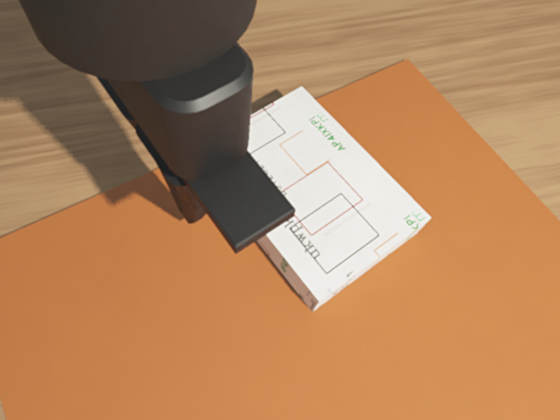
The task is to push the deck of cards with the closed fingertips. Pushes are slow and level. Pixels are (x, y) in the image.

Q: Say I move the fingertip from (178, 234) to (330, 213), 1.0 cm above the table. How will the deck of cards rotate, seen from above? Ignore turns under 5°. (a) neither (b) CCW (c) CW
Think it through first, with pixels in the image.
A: In the image, it goes mostly right.
The center of mass is at (306, 190).
The push's line passes below the center of mass.
Pushing right, below the center of mass, turns it counterclockwise.
Answer: b
